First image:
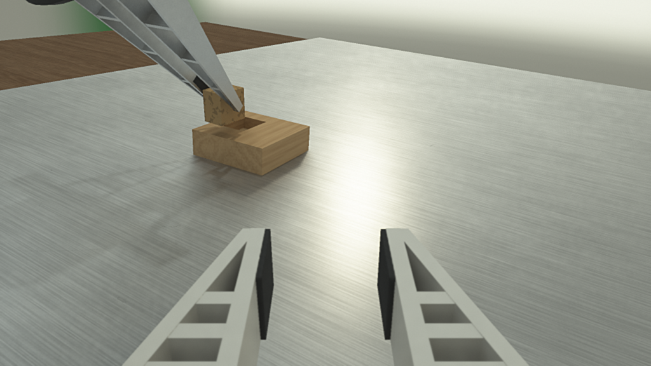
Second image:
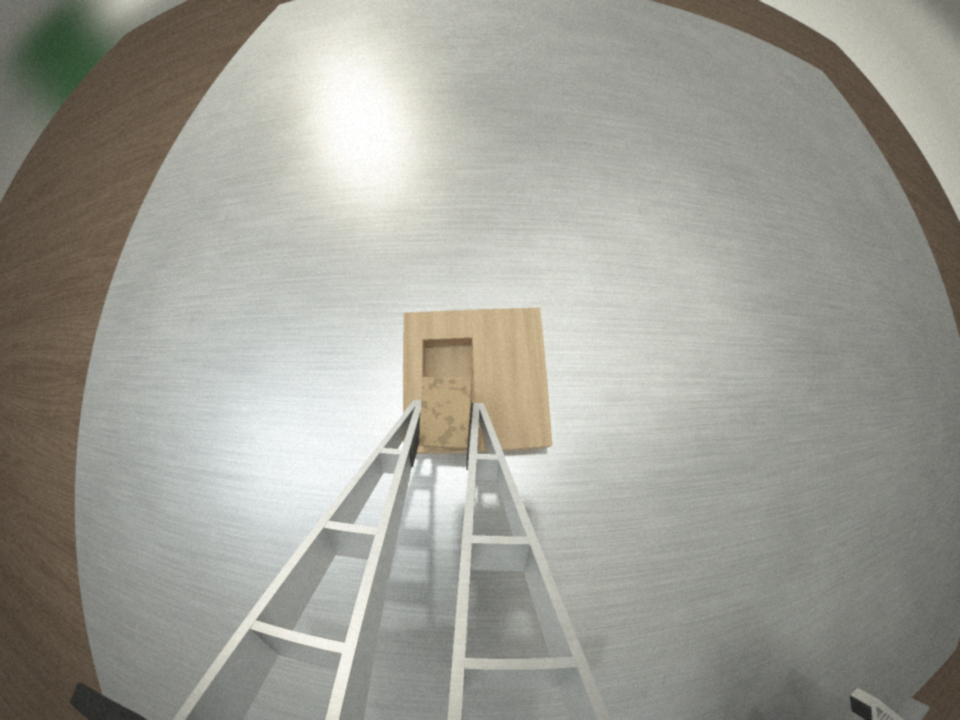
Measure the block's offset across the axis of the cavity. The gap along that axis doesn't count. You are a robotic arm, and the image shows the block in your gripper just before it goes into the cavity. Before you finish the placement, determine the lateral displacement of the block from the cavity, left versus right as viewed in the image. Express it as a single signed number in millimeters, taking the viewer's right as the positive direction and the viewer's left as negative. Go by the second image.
+1.6 mm

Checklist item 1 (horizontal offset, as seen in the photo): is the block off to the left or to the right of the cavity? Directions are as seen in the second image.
Right

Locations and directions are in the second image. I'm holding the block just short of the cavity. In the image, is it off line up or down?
down

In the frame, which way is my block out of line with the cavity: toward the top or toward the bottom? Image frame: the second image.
bottom

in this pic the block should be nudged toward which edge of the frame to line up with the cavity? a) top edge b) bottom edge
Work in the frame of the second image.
a

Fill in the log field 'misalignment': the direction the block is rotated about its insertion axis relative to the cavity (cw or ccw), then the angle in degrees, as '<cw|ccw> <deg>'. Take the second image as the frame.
cw 5

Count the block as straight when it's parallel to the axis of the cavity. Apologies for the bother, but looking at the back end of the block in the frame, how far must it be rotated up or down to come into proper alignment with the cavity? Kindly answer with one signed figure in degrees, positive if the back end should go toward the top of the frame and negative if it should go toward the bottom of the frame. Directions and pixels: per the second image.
+2°

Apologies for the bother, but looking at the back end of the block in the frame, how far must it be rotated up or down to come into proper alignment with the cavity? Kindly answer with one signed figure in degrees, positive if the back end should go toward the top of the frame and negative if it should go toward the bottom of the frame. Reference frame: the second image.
+2°
